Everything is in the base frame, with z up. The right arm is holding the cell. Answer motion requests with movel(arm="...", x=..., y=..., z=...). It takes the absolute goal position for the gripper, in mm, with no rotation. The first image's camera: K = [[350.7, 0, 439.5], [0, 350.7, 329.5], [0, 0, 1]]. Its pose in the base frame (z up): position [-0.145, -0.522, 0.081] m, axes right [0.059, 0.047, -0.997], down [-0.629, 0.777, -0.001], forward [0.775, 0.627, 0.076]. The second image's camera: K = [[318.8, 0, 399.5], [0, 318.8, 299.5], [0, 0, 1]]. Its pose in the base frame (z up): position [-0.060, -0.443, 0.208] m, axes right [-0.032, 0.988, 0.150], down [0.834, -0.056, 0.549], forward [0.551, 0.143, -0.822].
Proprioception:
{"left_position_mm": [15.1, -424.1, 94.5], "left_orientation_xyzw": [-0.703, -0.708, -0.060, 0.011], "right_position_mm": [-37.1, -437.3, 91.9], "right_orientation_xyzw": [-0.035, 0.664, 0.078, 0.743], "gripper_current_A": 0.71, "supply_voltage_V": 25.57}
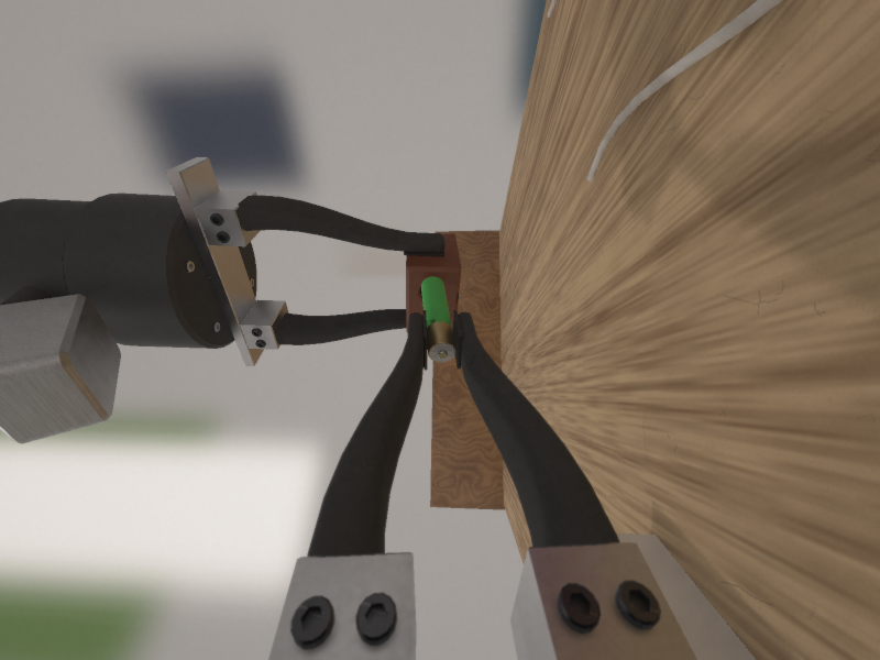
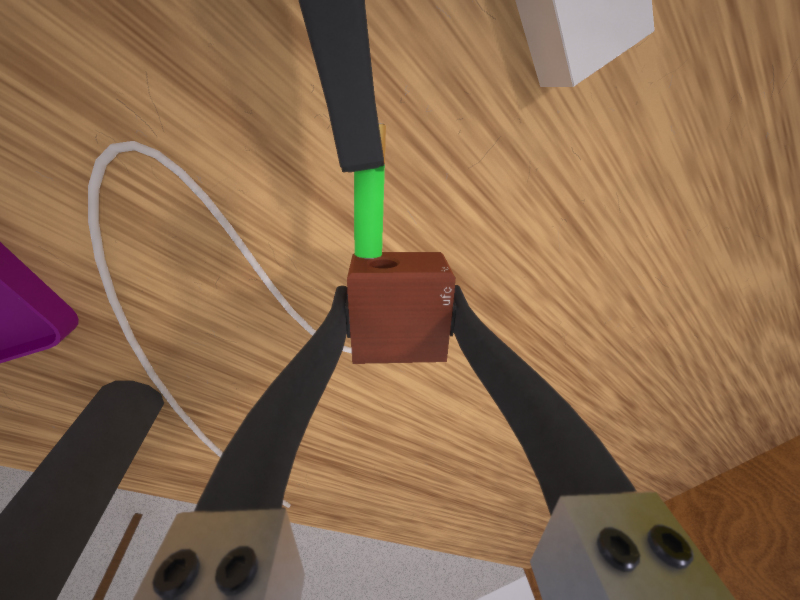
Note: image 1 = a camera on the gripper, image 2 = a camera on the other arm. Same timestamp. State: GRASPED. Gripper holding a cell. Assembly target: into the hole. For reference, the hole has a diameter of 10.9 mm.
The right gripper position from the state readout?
[-37.1, -437.3, 91.9]
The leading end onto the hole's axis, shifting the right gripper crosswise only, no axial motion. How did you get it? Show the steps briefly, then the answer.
Now at [-37.1, -437.3, 91.9]
Move by [-0.1, 5.7, 0.9]
x: -37.1 - 0.1 = -37.2
y: -437.3 + 5.7 = -431.6
z: 91.9 + 0.9 = 92.8
Answer: movel(arm="right", x=-37.2, y=-431.6, z=92.8)
